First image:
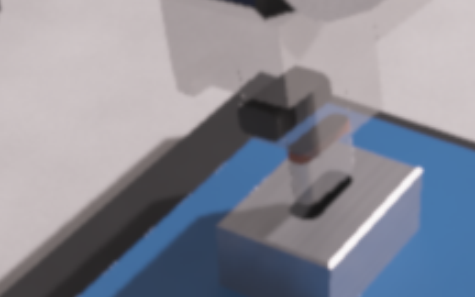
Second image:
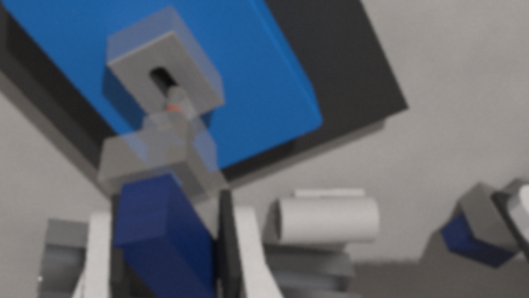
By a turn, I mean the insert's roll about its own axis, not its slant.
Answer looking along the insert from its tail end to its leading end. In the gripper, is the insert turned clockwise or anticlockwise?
Anticlockwise
